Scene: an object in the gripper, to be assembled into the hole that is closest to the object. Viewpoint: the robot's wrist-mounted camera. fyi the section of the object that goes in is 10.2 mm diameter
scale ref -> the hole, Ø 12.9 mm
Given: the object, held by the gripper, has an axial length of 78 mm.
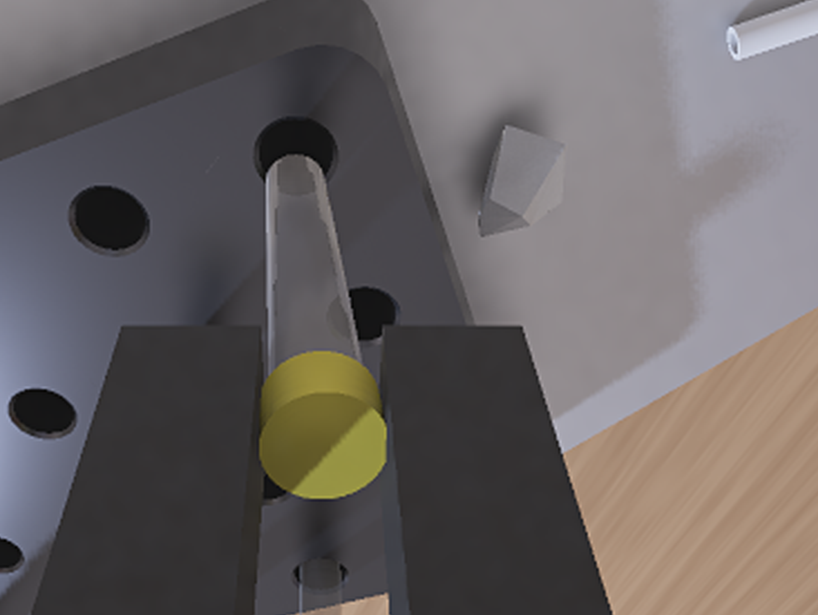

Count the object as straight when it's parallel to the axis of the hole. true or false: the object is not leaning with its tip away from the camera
false

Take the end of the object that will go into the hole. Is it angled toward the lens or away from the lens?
Away from the lens

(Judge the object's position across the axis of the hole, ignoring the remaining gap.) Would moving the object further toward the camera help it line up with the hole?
Yes

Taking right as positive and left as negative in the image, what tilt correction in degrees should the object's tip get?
3°
